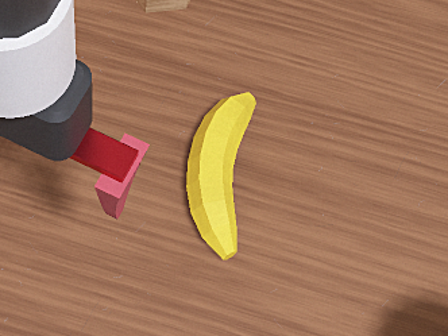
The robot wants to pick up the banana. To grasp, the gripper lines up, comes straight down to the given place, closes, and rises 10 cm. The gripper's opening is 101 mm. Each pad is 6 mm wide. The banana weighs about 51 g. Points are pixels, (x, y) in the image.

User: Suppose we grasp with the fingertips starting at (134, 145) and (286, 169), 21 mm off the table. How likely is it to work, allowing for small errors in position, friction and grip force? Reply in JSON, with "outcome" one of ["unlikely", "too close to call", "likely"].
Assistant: {"outcome": "too close to call"}
